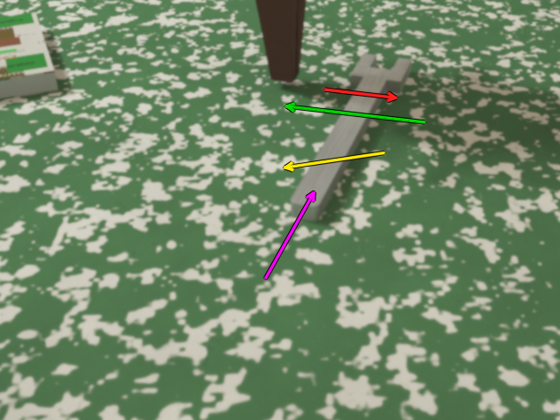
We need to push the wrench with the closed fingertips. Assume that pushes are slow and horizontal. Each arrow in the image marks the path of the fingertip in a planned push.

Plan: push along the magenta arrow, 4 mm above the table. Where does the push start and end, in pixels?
From (265, 277) to (313, 192)

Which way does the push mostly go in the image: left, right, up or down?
up

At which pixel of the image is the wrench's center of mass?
(355, 118)

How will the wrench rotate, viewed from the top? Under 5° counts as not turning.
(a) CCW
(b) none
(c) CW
b
